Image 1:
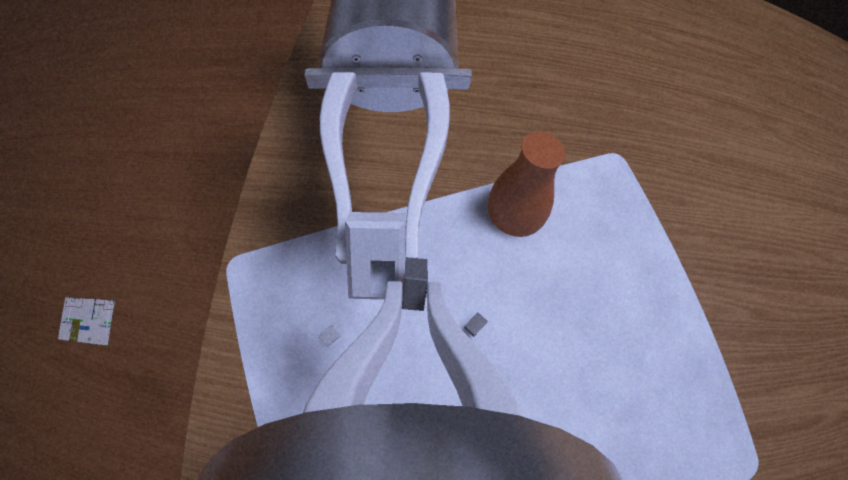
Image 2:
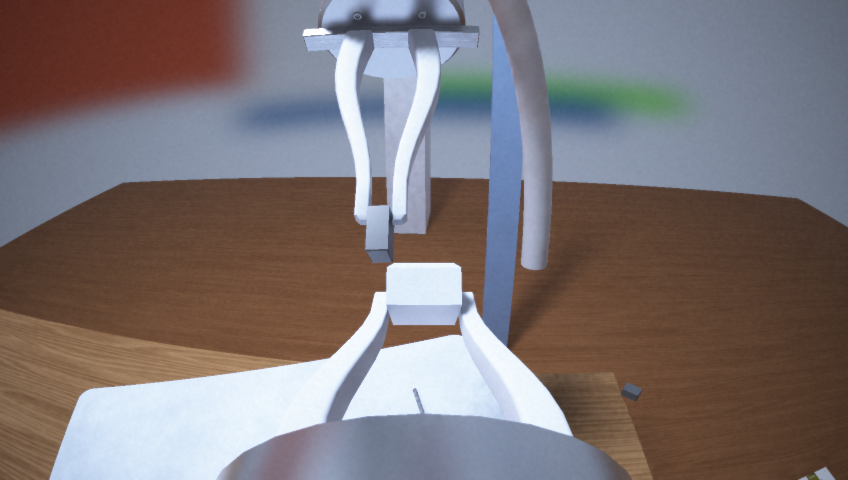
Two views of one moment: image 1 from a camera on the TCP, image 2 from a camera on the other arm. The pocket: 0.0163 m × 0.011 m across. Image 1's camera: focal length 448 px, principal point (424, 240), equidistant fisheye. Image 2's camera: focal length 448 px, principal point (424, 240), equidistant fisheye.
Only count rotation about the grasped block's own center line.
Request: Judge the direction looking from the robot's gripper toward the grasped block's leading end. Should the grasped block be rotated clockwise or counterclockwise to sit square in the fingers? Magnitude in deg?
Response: counterclockwise, 5.1°
